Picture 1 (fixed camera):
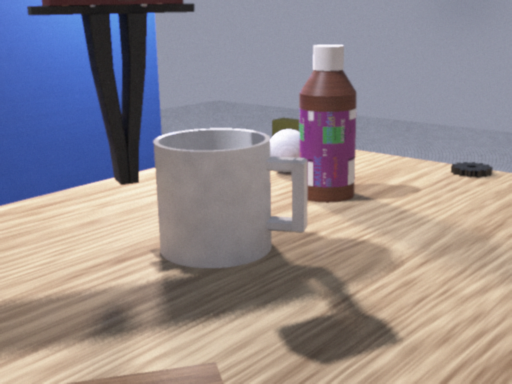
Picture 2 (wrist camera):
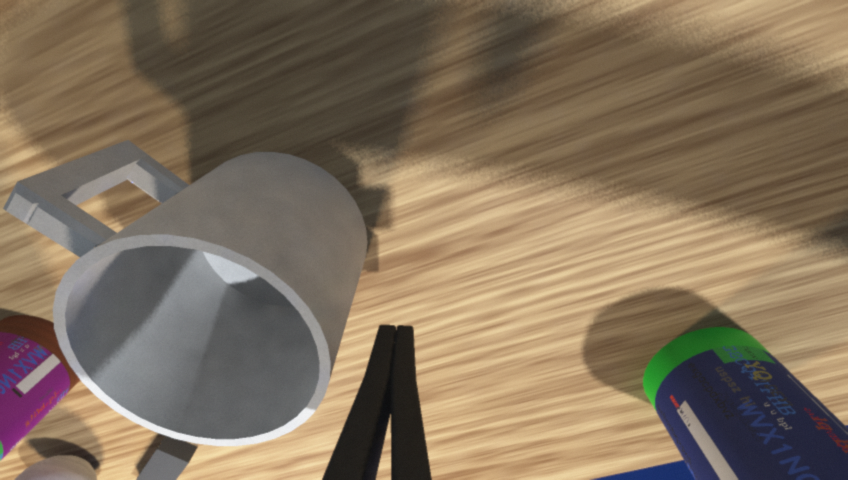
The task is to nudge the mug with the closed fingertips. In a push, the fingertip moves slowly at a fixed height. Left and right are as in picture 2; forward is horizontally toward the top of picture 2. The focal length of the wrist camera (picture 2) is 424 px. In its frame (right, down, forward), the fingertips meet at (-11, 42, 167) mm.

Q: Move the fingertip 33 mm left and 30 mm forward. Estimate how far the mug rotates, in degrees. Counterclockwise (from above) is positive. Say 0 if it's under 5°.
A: 18

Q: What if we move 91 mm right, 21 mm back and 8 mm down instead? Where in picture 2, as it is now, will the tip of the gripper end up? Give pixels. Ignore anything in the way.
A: (611, 374)

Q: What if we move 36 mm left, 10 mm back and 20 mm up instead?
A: (295, 401)
